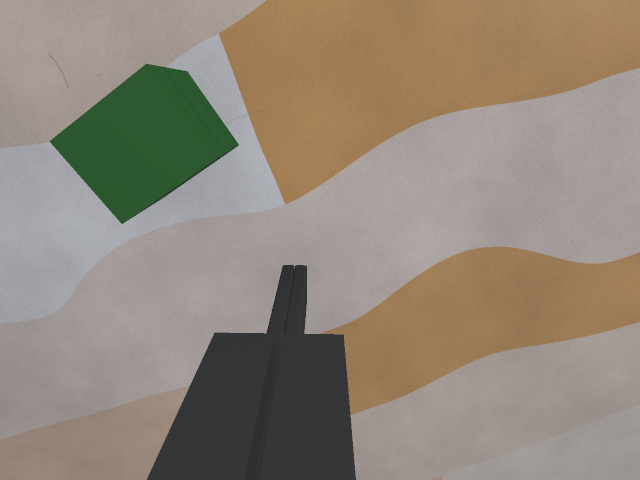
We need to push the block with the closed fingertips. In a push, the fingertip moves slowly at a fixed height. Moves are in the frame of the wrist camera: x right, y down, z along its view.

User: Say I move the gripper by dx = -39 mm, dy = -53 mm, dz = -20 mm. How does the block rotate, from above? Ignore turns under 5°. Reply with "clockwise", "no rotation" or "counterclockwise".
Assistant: counterclockwise
